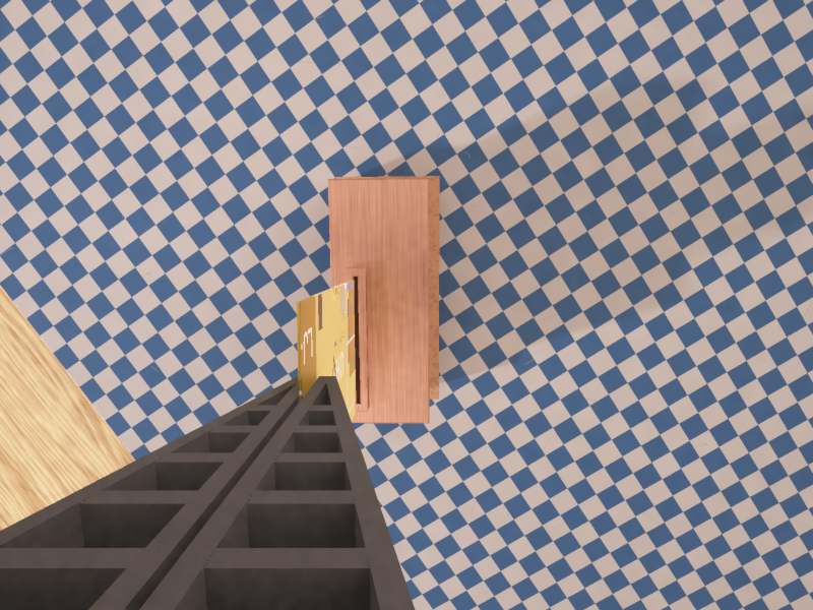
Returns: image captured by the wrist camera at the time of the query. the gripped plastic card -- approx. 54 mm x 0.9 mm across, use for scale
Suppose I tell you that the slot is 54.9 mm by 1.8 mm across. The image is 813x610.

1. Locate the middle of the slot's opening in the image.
(356, 341)
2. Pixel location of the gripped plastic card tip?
(353, 347)
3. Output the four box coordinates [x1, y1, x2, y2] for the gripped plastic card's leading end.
[351, 283, 355, 409]
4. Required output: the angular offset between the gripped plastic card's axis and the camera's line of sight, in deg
13.6
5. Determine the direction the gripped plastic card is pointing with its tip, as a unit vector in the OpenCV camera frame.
[0.03, -0.11, 0.99]
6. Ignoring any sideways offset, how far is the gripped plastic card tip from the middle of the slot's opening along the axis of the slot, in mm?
Hard to tell from nearly end-on: roughly 0 to 20 mm. A look from the side would help.
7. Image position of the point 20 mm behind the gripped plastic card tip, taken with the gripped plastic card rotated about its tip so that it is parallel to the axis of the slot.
(346, 360)
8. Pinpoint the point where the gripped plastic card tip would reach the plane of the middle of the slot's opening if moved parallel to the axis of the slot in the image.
(356, 341)
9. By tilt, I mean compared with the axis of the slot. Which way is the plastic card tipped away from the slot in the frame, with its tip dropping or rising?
dropping
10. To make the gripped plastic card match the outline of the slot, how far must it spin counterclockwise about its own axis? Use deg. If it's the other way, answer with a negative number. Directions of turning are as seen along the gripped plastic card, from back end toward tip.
+0.5
